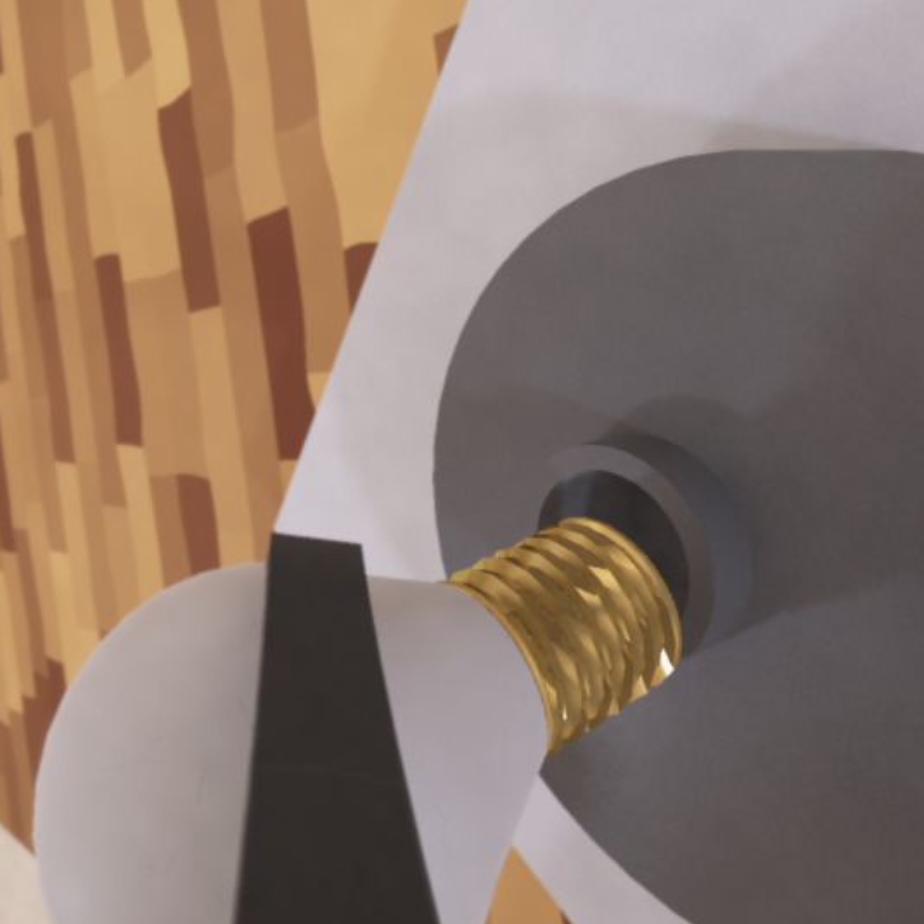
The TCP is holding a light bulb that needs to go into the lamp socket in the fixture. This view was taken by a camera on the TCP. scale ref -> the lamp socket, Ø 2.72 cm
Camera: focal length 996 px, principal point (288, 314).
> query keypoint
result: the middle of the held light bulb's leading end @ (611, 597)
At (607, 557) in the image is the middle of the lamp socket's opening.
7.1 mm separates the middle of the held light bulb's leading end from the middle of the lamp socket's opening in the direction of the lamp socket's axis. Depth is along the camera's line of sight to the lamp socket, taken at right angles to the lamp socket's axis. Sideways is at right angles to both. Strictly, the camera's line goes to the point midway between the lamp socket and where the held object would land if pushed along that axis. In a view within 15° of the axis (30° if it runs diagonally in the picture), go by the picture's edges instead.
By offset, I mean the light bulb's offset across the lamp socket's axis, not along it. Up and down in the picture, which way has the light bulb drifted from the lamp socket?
Down

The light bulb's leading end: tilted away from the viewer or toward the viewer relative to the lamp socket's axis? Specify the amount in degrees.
12° toward

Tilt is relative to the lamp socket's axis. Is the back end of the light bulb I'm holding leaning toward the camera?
No.

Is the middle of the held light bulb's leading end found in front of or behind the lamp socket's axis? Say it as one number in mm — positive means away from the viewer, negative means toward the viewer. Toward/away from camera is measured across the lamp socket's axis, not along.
-3

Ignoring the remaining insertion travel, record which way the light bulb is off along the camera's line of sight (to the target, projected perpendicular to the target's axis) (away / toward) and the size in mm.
Toward, 3 mm

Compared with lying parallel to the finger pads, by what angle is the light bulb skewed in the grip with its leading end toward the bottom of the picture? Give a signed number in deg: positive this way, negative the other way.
-12

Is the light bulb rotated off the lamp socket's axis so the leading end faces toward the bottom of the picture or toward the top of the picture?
up

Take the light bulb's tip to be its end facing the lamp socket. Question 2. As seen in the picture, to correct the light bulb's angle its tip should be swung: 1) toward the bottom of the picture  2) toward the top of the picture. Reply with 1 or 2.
1

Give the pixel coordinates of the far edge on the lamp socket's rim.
(548, 583)

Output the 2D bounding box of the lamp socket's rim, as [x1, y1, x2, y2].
[537, 469, 688, 647]

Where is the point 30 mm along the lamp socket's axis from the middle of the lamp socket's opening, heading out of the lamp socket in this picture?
(471, 611)

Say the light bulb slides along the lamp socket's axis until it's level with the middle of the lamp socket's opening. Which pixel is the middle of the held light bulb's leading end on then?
(640, 584)
